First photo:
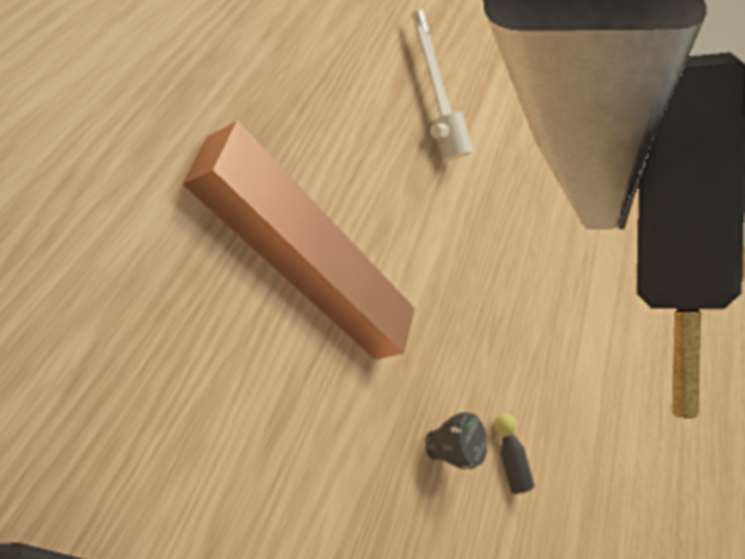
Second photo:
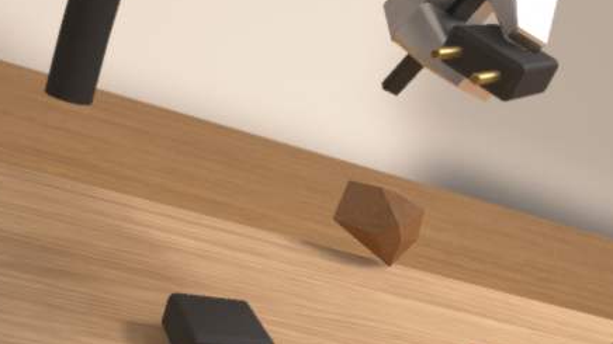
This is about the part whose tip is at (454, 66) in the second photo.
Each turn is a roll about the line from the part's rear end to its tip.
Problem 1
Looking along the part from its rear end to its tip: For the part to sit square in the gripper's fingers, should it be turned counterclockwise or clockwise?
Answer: Counterclockwise
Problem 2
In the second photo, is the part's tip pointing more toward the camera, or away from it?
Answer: Toward
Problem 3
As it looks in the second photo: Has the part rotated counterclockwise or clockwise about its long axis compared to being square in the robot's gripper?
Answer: Counterclockwise
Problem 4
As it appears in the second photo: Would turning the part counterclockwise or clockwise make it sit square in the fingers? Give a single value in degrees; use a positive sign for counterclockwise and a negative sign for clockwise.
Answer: -19
